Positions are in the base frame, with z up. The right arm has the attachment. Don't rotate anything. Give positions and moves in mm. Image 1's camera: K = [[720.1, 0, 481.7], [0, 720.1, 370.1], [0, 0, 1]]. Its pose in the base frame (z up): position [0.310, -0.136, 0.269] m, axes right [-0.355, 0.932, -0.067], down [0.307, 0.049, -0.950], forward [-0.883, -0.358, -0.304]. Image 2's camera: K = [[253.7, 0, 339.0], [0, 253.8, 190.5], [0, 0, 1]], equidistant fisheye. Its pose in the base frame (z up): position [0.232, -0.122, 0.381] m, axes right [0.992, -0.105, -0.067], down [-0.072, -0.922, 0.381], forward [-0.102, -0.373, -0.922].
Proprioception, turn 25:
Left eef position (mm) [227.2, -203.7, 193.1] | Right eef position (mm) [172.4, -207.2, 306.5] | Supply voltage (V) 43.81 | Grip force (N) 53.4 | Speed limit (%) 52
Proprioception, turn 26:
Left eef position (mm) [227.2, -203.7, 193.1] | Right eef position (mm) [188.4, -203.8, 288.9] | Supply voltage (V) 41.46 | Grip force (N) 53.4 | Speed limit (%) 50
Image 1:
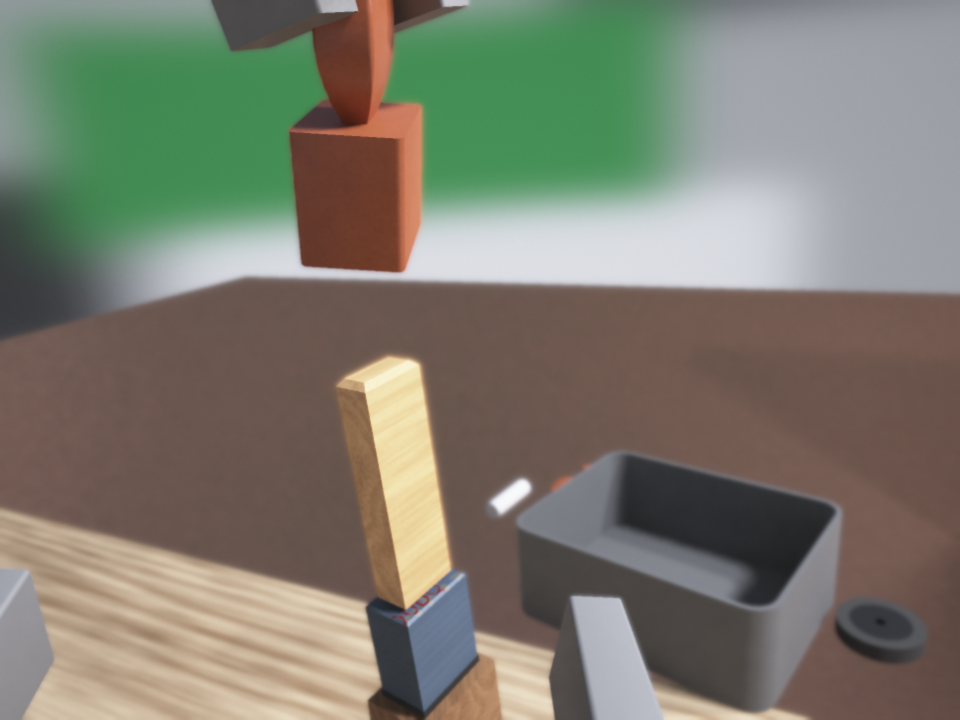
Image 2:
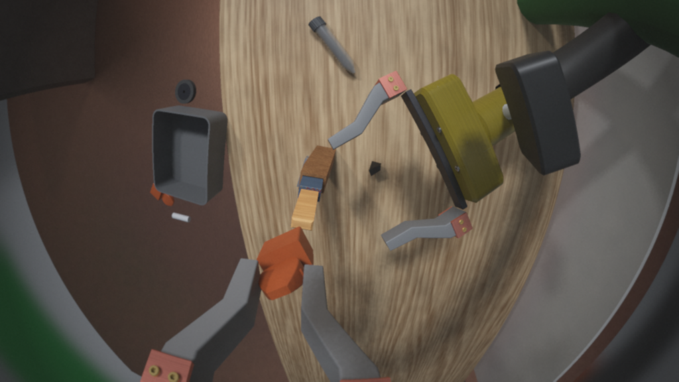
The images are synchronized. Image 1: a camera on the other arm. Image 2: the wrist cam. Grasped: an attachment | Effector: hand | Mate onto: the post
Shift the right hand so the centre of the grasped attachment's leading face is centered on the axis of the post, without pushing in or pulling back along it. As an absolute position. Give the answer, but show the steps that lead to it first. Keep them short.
Now at [188.4, -203.8, 288.9]
Move by [6.0, 1.3, -0.4]
x: 188.4 + 6.0 = 194.4
y: -203.8 + 1.3 = -202.5
z: 288.9 - 0.4 = 288.5
So: [194.4, -202.5, 288.5]
